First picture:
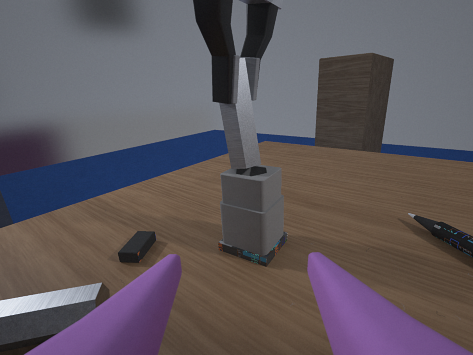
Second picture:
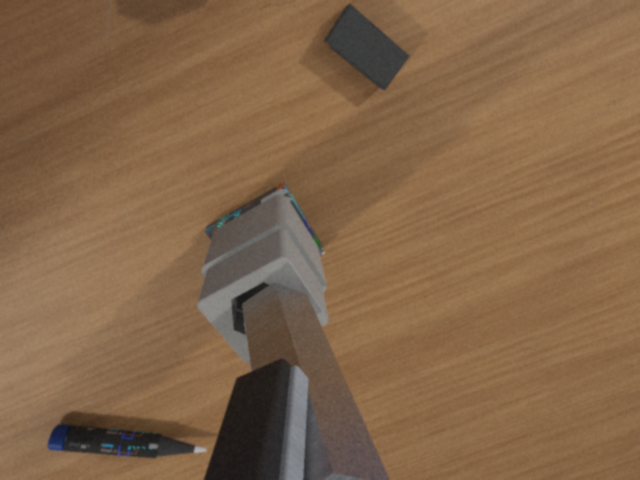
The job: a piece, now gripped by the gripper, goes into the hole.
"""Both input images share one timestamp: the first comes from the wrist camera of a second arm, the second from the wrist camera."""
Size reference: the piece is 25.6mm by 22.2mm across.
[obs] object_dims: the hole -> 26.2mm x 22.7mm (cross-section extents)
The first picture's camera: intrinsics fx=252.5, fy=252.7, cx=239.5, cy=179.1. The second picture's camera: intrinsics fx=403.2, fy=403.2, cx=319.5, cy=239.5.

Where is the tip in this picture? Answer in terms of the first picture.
(246, 164)
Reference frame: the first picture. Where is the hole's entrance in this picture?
(251, 170)
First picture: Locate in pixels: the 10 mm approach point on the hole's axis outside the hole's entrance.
(250, 157)
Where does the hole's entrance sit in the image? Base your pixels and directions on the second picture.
(264, 313)
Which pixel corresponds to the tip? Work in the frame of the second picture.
(276, 315)
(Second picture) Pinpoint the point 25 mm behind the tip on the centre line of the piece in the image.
(289, 360)
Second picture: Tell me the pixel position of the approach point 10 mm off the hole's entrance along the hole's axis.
(264, 331)
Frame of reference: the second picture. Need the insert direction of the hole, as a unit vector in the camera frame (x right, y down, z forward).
[-0.11, -0.43, 0.90]
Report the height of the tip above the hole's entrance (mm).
3.9
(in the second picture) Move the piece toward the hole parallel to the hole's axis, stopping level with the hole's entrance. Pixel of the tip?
(276, 308)
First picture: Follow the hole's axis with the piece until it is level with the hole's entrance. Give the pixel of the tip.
(246, 169)
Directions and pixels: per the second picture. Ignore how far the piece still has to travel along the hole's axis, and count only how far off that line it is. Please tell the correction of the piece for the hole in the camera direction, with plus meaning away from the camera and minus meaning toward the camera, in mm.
+2.2 mm
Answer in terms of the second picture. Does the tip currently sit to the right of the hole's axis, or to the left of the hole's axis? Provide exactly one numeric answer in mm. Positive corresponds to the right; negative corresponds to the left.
4.1
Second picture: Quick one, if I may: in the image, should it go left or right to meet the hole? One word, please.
left
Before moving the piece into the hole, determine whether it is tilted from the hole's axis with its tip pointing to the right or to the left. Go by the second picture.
Left
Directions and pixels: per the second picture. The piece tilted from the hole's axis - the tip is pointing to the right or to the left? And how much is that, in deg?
8 degrees left
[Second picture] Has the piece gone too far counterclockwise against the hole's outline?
Yes
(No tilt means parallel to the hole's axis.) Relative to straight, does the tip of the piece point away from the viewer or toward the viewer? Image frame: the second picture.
away
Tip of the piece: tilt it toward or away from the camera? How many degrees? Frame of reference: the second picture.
Toward, 4°
